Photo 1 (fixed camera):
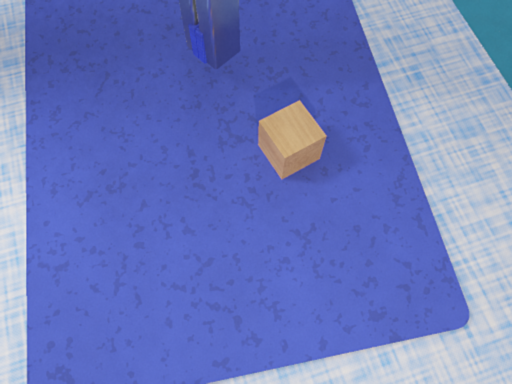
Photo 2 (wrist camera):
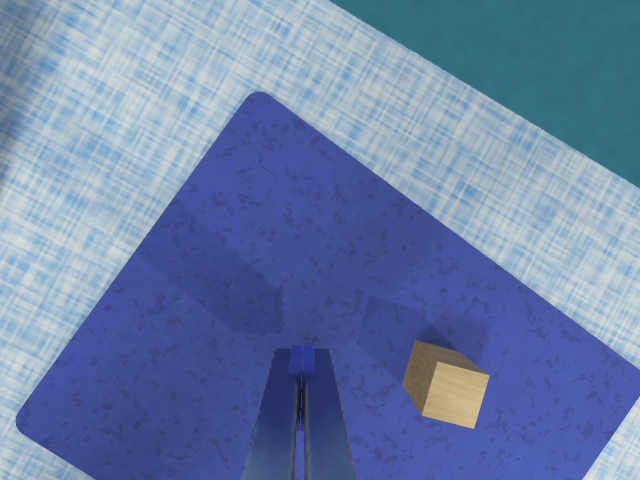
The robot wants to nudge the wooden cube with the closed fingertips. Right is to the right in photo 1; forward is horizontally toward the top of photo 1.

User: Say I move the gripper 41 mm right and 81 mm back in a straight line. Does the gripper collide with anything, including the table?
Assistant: Yes.
